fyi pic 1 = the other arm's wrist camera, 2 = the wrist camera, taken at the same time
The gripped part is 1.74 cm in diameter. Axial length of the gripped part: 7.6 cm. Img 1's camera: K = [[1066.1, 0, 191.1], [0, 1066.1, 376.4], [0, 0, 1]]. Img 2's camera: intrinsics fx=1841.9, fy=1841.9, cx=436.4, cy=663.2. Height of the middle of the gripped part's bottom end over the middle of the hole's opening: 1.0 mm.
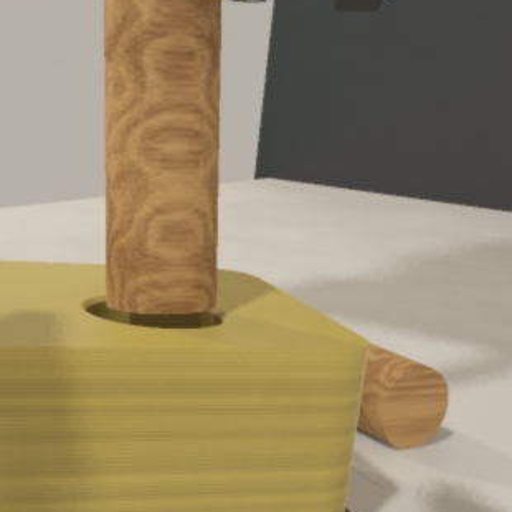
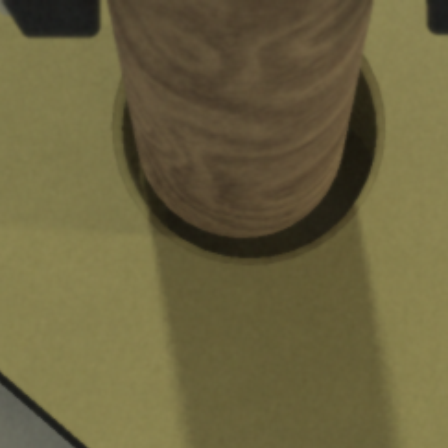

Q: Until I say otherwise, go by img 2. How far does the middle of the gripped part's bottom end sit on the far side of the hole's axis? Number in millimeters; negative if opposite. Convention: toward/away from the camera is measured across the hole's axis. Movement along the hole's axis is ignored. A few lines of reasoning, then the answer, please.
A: Img 2: bottom at x=240, y=134, hole at x=248, y=128
Img 1: bottom at x=161, y=304, hole at x=154, y=310
Let g be the gap along the axis, d the offset away from img 2's camera, and s the offset to the right in img 2
s ≈ -0.9 mm
In img 2 it looks -0.2 mm out along the axis: 0.28 g + 0.96 d + 0.01 s = -0.2
In img 1 it looks 1.0 mm out along the axis: 0.98 g - 0.21 d + 0.05 s = 1.0
Solving: g = 1.0 mm, d = -0.5 mm
=> -0.5
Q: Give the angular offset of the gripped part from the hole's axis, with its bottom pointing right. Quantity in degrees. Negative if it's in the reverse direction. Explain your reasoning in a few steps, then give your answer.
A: Bottom at x=240, y=134
30 mm back along its center line: x=240, y=12
If it were straight, that would be at x=197, y=12
The difference has a component of 40.4 px right
At about 14.67 px/mm, that's 40.4 / 14.67 = 2.8 mm
Its rear end leans asin(2.8 / 30) = 5° that way, so its bottom points left
=> -5
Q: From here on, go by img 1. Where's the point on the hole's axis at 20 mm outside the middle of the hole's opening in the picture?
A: x=166, y=183
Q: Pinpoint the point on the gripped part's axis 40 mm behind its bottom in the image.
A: x=162, y=40
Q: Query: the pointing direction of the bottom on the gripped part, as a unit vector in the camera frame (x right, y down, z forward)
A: [-0.01, 0.97, 0.23]
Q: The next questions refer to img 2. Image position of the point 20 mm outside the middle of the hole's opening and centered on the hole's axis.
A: x=224, y=52
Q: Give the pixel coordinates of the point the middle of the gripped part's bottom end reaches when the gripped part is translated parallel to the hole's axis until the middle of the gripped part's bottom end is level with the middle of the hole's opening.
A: x=241, y=137
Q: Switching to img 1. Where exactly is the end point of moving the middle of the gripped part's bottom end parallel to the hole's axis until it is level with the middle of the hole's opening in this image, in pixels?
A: x=160, y=310
